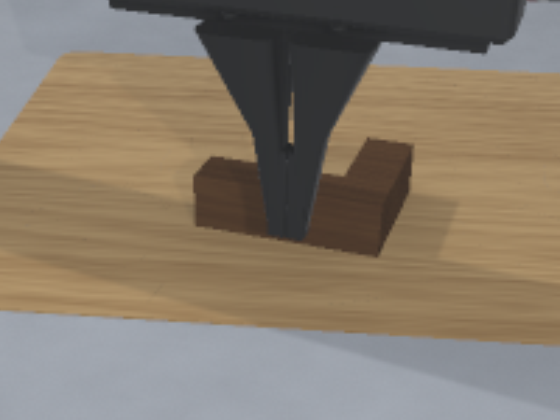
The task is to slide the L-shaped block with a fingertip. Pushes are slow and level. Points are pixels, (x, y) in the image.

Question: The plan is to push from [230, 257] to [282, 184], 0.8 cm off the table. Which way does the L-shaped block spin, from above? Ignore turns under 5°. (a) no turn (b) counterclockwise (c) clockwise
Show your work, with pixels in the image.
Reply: In the image, it goes mostly up.
The center of mass is at [322, 197]. Projected to the push's height, it's at [322, 203].
The push's line passes left of the center of mass.
Pushing up, left of the center of mass, turns it clockwise.
Answer: c
